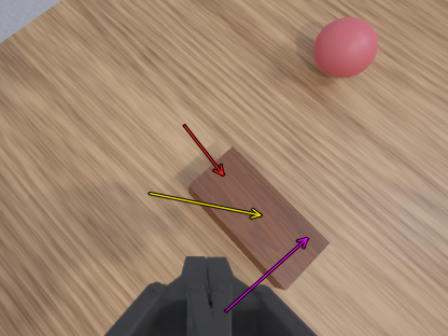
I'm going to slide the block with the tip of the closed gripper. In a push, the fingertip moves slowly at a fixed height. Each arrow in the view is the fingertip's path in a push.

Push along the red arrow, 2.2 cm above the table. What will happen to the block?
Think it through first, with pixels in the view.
The push goes from [184, 125] to [222, 174].
In the view, it goes mostly down.
The center of mass is at [253, 215].
The push's line passes through the center of mass.
Pushing down, through the center of mass, slides it with almost no turn.
Answer: It slides along with almost no turn.
